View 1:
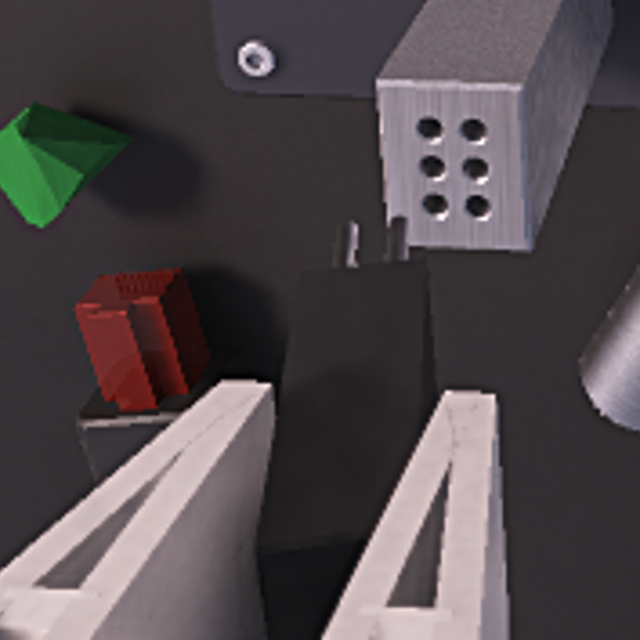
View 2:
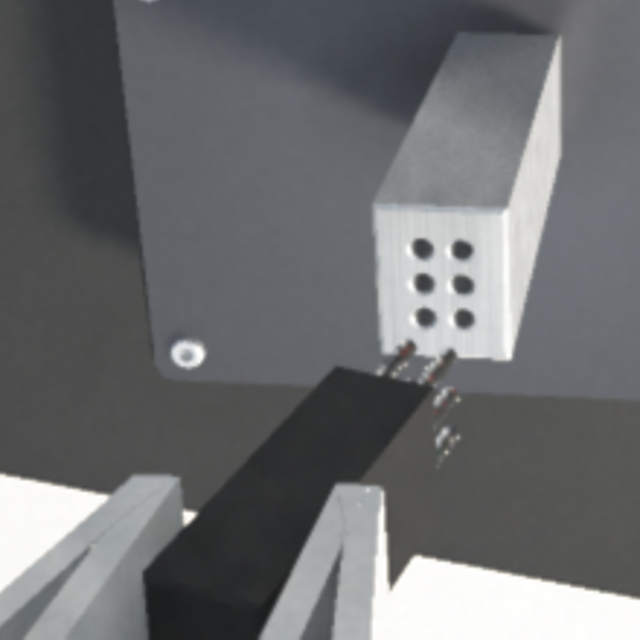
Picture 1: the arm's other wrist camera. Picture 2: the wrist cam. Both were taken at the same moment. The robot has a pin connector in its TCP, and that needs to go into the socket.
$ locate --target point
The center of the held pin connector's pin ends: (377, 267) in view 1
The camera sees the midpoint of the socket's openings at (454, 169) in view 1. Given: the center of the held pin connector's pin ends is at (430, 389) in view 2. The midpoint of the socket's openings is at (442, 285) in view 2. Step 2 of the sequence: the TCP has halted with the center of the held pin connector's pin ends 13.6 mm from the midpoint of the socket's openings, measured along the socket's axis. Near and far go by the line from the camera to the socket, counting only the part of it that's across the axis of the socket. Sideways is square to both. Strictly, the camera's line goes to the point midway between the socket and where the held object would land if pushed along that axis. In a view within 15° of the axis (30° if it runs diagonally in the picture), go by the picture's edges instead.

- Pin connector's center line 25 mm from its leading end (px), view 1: (350, 559)
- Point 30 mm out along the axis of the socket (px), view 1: (319, 445)
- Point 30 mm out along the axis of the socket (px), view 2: (352, 538)
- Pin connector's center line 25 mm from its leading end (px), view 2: (244, 624)
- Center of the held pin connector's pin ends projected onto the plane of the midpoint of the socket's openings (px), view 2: (462, 292)
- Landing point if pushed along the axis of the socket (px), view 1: (431, 162)
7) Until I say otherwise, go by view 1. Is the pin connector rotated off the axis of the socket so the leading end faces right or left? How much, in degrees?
Left, 14.2°
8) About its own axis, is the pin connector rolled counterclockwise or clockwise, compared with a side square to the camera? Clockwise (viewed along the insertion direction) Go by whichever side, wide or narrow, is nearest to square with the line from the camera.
Counterclockwise
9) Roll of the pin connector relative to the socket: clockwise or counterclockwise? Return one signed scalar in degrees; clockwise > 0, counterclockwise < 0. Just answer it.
0.0
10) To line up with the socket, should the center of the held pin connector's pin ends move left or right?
Right
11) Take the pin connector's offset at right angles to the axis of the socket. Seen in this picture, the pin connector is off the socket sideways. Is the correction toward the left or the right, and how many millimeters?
Toward the right, 1.9 mm
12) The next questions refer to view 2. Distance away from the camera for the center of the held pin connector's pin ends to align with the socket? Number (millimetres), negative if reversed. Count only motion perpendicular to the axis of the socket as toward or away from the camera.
0.0
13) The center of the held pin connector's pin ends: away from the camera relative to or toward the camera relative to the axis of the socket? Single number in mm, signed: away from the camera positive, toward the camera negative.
0.0
